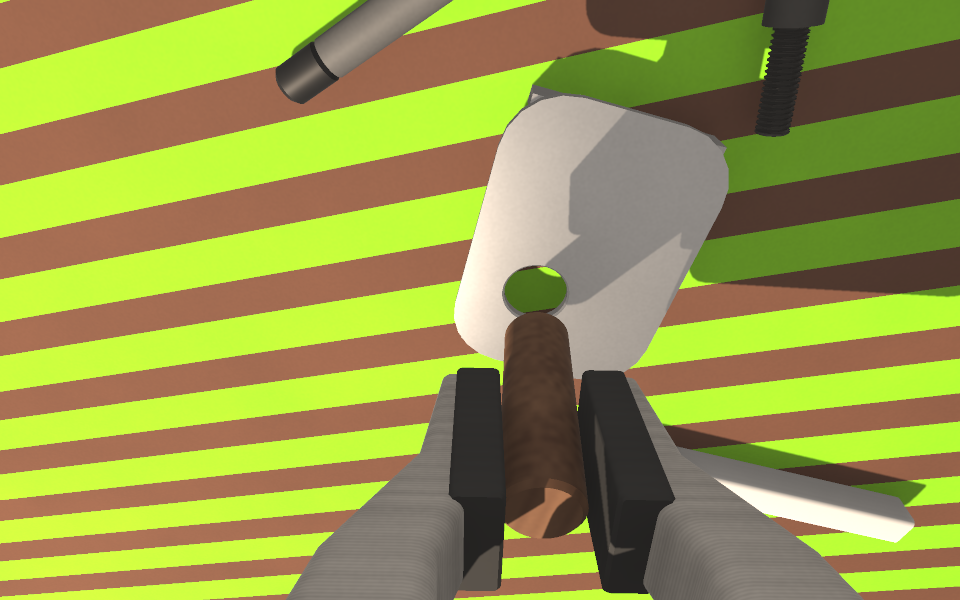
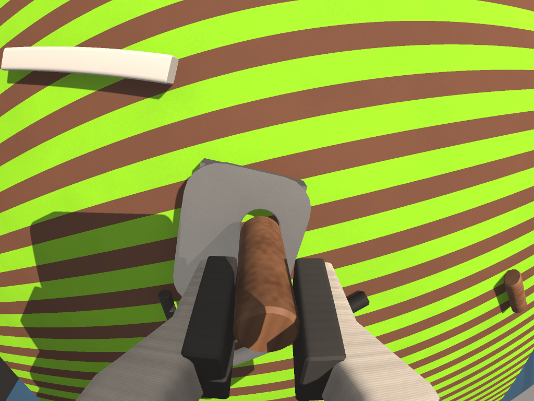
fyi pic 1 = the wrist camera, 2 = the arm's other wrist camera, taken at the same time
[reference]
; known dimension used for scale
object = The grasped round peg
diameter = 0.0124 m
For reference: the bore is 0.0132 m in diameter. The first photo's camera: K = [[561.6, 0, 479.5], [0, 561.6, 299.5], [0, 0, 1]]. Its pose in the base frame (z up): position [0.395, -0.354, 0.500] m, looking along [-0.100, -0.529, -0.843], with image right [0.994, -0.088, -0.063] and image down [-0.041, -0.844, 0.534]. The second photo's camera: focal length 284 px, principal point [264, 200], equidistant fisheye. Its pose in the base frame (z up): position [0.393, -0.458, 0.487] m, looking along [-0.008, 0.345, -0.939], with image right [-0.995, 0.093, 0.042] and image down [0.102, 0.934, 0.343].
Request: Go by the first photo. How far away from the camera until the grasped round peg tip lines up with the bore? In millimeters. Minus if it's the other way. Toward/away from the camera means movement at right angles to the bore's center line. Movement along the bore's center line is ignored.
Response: -3
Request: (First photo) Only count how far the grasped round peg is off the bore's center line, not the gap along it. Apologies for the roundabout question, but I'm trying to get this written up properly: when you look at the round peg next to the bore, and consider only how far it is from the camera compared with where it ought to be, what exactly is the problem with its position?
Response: It's too far from the camera
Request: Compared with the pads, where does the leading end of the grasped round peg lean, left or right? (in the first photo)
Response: Right
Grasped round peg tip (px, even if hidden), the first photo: [536, 336]
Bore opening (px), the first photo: [535, 294]
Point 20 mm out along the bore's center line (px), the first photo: [537, 352]
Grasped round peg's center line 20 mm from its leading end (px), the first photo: [538, 406]
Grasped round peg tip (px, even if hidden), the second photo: [260, 233]
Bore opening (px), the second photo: [259, 227]
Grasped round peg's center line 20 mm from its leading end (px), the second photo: [262, 270]
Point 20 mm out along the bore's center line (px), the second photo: [261, 258]
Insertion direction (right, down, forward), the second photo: [-0.04, -0.34, 0.94]
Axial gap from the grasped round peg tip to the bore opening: 11 mm
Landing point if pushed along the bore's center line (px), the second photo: [259, 219]
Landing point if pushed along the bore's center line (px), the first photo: [535, 306]
